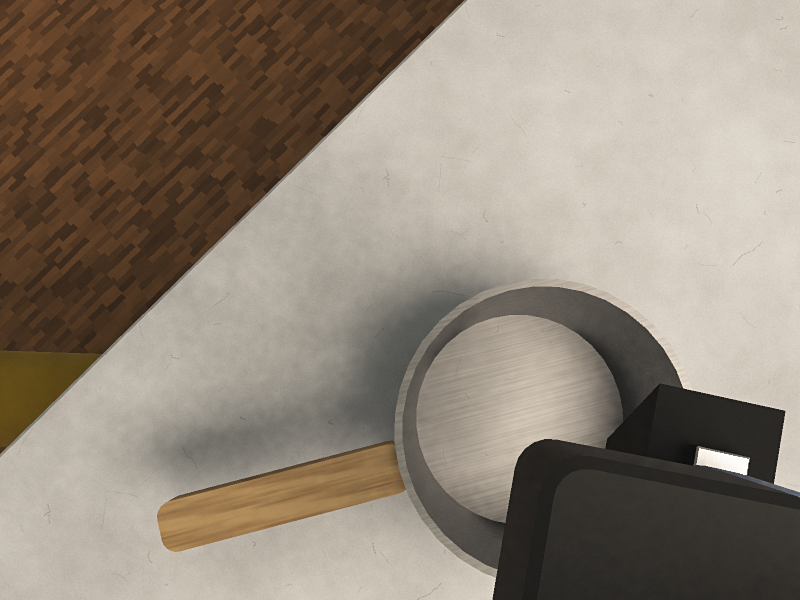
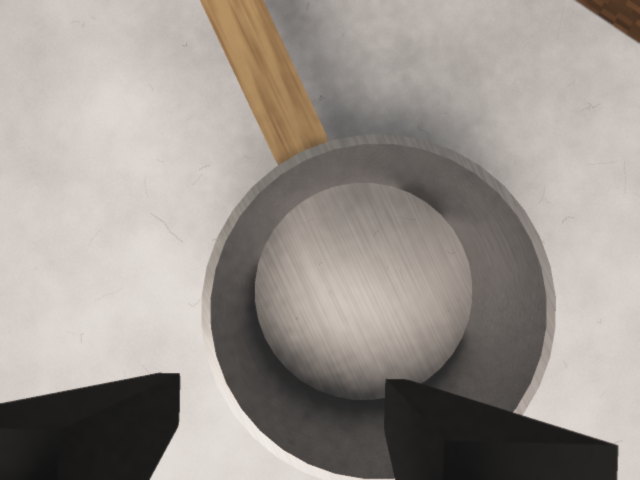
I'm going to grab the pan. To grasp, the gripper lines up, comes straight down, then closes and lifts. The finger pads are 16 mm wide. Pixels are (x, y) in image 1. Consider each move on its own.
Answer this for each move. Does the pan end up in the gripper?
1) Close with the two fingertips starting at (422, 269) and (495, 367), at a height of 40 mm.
Yes
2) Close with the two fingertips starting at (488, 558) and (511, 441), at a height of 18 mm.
Yes
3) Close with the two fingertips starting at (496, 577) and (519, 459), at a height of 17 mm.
Yes
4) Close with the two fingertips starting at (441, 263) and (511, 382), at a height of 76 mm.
No
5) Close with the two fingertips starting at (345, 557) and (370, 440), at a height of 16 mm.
No
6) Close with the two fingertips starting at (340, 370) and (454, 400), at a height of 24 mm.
Yes
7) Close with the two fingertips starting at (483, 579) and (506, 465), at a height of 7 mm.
Yes
